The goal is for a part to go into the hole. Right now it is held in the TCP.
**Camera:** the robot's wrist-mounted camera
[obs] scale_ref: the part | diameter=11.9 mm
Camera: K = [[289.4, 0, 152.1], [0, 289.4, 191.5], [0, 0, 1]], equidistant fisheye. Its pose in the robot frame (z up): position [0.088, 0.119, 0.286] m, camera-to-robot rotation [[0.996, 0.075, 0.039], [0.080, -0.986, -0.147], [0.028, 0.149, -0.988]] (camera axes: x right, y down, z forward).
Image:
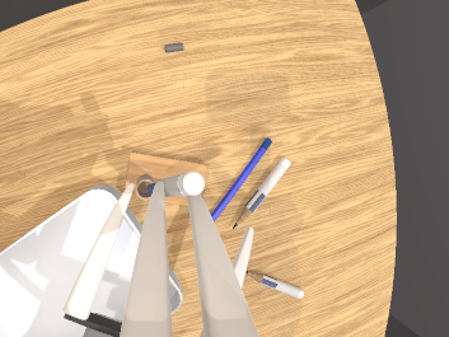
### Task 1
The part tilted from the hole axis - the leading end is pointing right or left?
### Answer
left

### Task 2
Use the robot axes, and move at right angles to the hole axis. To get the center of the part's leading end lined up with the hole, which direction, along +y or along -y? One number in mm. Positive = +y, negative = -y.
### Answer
0

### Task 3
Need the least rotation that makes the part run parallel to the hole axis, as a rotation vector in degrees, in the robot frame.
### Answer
[11, -14, 0]

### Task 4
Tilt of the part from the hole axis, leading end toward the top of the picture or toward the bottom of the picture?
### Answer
down

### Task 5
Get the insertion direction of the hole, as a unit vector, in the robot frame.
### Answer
[0.00, 0.00, -1.00]
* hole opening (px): (145, 189)
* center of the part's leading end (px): (145, 190)
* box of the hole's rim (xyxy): [137, 181, 154, 197]
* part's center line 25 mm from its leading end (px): (154, 189)
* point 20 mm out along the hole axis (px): (145, 193)
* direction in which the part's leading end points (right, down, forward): [-0.28, 0.03, 0.96]

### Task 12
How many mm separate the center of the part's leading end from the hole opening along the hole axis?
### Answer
Can't tell exactly from nearly end-on: probably 0 to 15 mm. A look from the side would settle it.
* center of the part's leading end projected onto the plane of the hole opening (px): (145, 190)
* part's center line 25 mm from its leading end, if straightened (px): (145, 195)
